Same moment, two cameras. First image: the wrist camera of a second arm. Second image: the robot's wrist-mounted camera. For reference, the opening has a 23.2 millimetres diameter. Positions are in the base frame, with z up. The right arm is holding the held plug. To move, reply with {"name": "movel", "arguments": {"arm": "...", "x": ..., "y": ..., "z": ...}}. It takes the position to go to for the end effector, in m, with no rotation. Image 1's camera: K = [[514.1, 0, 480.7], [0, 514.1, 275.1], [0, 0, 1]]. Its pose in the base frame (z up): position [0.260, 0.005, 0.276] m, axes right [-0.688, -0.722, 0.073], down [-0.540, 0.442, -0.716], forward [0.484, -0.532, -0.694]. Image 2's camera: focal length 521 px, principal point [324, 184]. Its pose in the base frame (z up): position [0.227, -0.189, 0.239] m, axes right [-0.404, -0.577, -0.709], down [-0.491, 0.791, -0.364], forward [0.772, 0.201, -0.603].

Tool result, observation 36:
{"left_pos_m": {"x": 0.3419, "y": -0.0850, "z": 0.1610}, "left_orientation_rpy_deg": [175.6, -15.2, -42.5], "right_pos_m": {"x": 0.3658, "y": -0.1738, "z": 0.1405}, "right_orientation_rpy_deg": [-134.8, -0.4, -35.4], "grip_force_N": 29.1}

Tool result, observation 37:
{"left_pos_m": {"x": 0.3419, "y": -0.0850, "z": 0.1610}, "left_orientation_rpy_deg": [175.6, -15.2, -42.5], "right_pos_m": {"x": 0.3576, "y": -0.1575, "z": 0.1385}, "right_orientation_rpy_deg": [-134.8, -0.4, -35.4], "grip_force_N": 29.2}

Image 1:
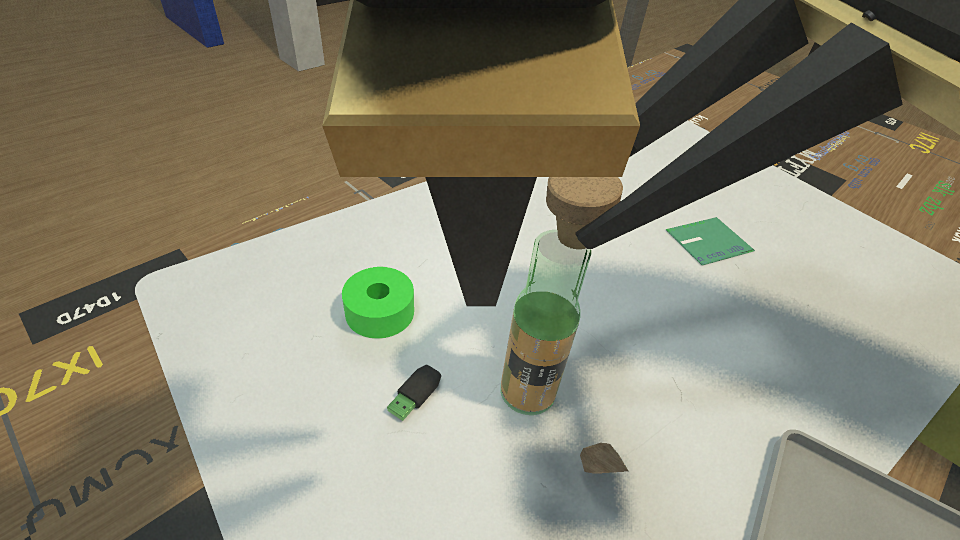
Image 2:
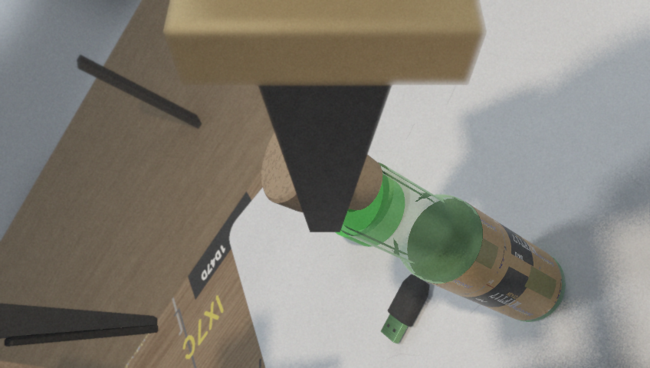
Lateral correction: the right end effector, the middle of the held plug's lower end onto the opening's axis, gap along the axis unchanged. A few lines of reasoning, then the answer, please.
Now at {"x": 0.3576, "y": -0.1575, "z": 0.1385}
Move by {"x": 0.0030, "y": 0.0049, "z": 0.0000}
x: 0.3576 + 0.0030 = 0.3606
y: -0.1575 + 0.0049 = -0.1526
z: 0.1385 + 0.0000 = 0.1385
Answer: {"name": "movel", "arguments": {"arm": "right", "x": 0.3606, "y": -0.1526, "z": 0.1385}}
